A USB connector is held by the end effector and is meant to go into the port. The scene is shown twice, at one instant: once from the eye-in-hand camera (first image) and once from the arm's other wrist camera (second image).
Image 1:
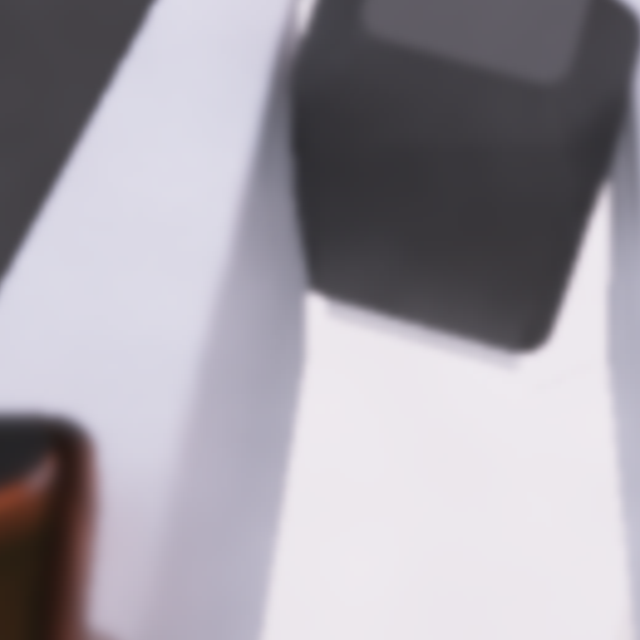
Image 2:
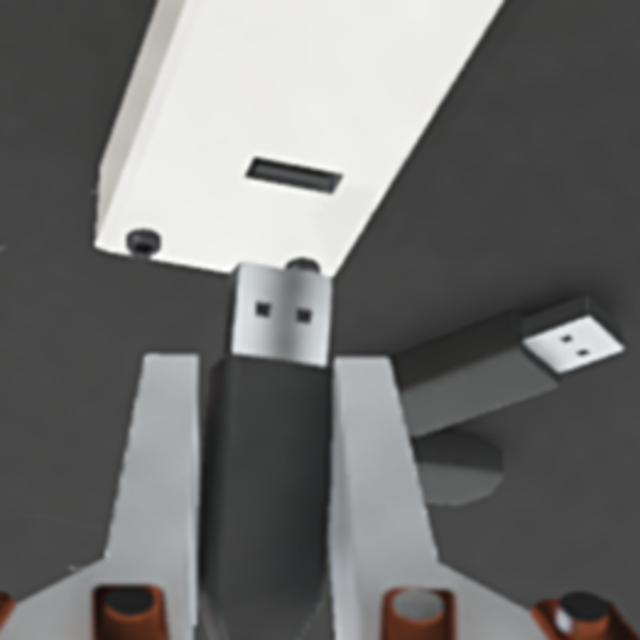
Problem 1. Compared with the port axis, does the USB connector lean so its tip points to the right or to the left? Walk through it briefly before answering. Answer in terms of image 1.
Tip at (430, 310)
30 mm back along its center line: (457, 134)
If it were straight, that would be at (413, 326)
The difference has a component of 41.9 px to the right
At about 21.15 px/mm, that's 41.9 / 21.15 = 2.0 mm
Its tail end leans asin(2.0 / 30) = 4° that way, so its tip points to the left
=> Left

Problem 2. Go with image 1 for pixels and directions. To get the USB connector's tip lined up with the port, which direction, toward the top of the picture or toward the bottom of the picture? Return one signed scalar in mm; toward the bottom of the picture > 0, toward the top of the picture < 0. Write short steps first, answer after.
Tip at (430, 310), port at (411, 284)
Gap along the axis ≈ 15.9 mm
Pushed straight in, it lands at (436, 304)
Its miss has a component of 20.3 px toward the bottom of the picture
Scale that way ≈ 15.14 px/mm
Offset = 20.3 / 15.14 = 1.3 mm
=> -1.3

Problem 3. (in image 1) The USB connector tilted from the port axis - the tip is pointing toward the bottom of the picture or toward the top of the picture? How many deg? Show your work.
Tip at (430, 310)
30 mm back along its center line: (457, 134)
If it were straight, that would be at (413, 326)
The difference has a component of 191.6 px toward the top of the picture
At about 21.46 px/mm, that's 191.6 / 21.46 = 8.9 mm
Its tail end leans asin(8.9 / 30) = 17° that way, so its tip points toward the bottom of the picture
=> Down, 17 degrees

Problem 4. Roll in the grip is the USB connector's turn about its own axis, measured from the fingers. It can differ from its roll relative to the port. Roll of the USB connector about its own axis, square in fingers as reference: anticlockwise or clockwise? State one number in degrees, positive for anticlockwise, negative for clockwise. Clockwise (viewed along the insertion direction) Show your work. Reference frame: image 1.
Across its tip, its midline runs from (335, 282) to (526, 338)
Square in the fingers, that would run from (330, 308) to (530, 312)
So it's rolled about 15° clockwise
=> -15

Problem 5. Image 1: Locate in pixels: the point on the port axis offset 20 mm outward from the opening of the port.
(399, 288)

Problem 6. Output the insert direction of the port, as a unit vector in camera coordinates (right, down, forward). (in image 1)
[0.00, 0.18, 0.98]

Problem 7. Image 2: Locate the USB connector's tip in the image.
(281, 272)

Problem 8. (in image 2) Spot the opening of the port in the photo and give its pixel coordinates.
(294, 175)

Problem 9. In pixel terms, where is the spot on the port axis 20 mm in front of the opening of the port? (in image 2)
(295, 307)

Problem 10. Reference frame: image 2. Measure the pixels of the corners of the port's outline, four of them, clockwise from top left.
(253, 155), (345, 173), (333, 195), (242, 178)

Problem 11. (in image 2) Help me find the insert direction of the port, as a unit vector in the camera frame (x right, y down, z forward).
[0.01, -0.89, 0.45]

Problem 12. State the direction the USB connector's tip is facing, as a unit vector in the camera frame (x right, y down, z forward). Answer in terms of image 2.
[0.08, -0.98, 0.17]

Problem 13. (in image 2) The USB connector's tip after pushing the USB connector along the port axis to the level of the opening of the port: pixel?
(281, 169)

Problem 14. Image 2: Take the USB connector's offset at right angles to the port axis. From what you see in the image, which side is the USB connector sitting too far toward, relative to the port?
The left
